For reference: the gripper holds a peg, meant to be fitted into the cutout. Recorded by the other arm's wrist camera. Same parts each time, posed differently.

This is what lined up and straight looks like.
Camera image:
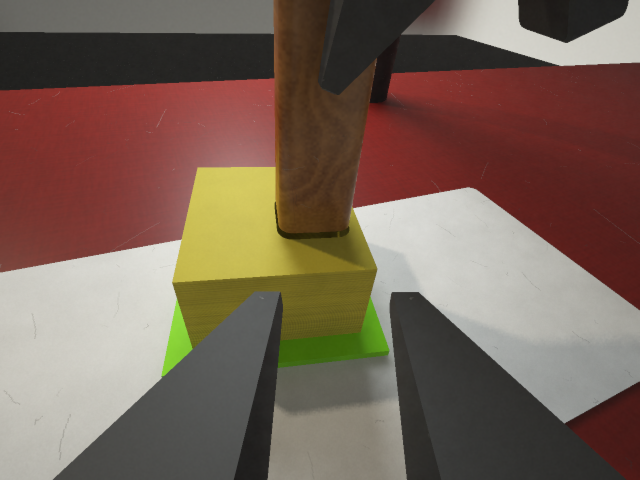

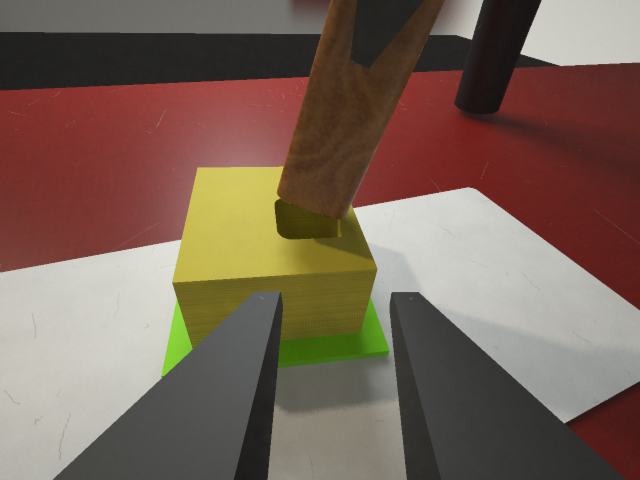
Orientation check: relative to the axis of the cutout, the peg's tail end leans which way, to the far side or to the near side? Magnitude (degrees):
2 degrees to the far side
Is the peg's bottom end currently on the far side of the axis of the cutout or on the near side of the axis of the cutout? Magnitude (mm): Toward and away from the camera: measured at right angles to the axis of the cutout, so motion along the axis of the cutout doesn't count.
2.1 mm to the far side
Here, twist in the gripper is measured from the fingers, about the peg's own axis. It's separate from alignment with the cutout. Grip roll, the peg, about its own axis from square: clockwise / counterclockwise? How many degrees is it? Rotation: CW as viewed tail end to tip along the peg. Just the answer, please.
1 degree counterclockwise
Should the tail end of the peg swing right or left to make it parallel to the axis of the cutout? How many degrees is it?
14 degrees left
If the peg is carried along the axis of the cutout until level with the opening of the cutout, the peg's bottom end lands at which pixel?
[313, 213]

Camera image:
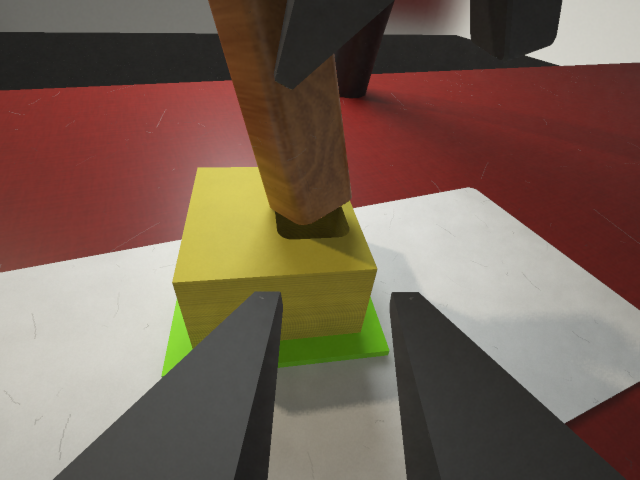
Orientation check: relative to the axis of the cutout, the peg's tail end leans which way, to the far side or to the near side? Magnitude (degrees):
4 degrees to the far side
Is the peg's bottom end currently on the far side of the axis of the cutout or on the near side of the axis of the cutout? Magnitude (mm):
5.6 mm to the far side
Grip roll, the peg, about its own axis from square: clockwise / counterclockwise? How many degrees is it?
31 degrees counterclockwise
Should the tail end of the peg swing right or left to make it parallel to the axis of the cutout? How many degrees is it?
14 degrees right
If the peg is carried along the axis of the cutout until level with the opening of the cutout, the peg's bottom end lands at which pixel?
[309, 210]

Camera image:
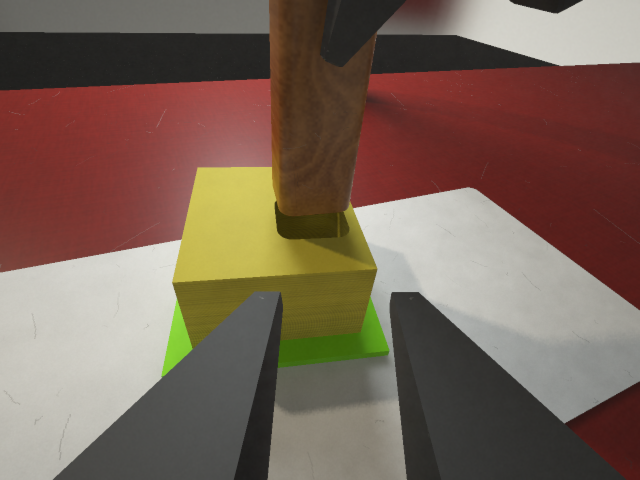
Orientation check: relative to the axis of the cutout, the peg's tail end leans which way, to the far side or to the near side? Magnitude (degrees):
0 degrees
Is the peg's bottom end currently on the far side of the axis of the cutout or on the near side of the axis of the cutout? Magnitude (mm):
4.4 mm to the far side
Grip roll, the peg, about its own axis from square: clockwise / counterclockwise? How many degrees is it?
0 degrees
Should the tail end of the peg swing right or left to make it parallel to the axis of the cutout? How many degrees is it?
0 degrees
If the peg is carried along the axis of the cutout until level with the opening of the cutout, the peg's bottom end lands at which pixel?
[308, 211]

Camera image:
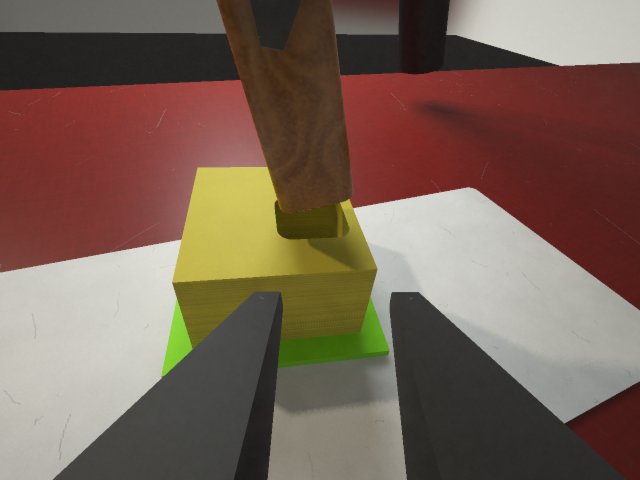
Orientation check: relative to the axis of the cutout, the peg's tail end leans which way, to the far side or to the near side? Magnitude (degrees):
3 degrees to the near side
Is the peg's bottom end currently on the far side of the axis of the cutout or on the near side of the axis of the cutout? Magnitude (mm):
0.7 mm to the near side
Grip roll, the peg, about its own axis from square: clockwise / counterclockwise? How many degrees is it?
7 degrees counterclockwise
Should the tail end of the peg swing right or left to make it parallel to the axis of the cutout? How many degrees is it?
14 degrees right
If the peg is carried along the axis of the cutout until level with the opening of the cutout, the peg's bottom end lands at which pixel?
[311, 216]

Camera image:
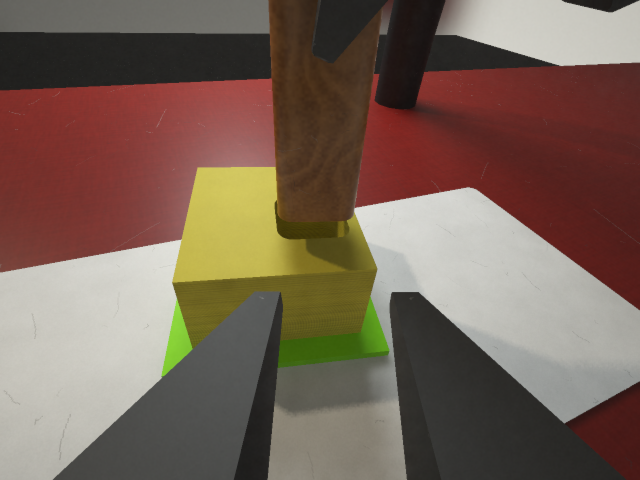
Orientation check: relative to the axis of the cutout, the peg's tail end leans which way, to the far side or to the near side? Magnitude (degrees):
1 degree to the near side
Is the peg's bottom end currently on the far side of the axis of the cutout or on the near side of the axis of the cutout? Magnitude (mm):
6.7 mm to the near side
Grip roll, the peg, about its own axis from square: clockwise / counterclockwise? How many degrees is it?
2 degrees counterclockwise
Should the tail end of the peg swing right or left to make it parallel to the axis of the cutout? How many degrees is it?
2 degrees right
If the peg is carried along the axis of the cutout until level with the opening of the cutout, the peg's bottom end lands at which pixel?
[312, 222]

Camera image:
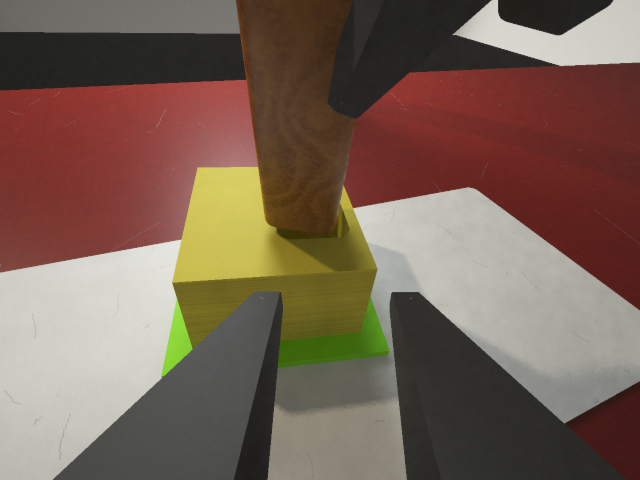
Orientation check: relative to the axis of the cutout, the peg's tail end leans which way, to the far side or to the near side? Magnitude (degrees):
18 degrees to the near side
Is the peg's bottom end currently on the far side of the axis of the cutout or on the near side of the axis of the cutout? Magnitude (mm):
0.7 mm to the near side
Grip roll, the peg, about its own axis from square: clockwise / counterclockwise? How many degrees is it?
30 degrees clockwise
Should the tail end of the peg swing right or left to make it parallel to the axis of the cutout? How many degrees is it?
0 degrees
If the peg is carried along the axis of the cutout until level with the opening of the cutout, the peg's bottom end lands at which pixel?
[303, 216]

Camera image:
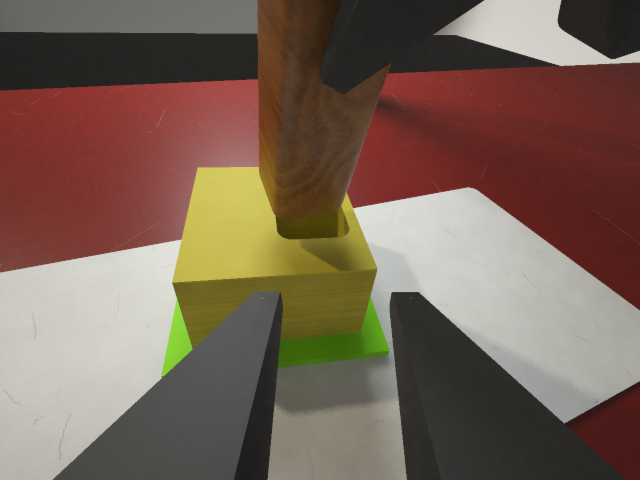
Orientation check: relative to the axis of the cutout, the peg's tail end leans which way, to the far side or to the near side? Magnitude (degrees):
19 degrees to the near side
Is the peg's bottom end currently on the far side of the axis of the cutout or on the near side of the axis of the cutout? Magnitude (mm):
0.9 mm to the near side
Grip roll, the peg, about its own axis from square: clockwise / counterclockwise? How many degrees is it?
14 degrees counterclockwise
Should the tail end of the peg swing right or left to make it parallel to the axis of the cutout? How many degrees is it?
4 degrees left
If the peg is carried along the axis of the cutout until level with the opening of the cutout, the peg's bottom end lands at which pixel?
[299, 216]
